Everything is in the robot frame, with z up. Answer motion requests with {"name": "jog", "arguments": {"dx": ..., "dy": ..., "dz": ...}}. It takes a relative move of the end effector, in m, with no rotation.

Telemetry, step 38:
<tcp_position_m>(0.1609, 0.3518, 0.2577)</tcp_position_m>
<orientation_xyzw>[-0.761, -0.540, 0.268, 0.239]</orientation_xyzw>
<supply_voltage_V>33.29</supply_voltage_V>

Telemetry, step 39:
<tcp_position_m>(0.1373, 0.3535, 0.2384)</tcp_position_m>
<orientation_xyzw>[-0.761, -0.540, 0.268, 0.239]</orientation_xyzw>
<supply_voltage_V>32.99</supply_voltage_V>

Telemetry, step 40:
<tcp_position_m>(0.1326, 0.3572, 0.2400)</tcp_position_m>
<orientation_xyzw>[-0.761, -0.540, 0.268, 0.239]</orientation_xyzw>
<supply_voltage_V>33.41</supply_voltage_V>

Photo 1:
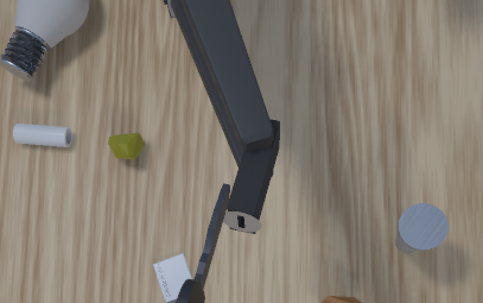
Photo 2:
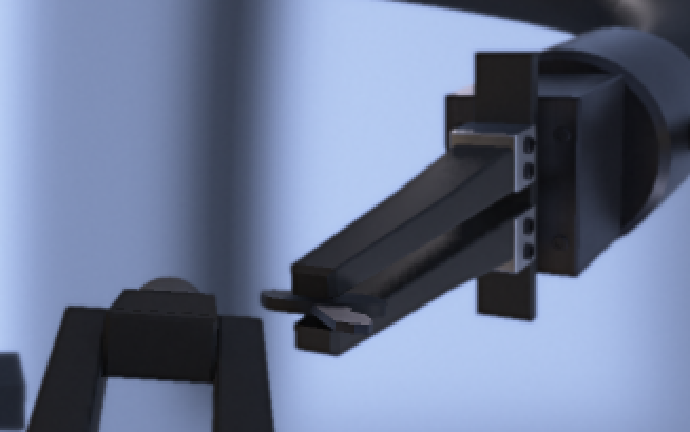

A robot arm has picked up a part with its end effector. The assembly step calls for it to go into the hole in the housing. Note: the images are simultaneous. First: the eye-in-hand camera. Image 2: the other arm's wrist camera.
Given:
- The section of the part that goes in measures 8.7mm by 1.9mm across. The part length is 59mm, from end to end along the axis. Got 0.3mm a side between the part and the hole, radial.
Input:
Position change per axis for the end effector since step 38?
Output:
(-0.0283, 0.0054, -0.0177)
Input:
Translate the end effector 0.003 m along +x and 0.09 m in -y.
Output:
{"name": "jog", "arguments": {"dx": 0.0030, "dy": -0.0900, "dz": 0.0000}}
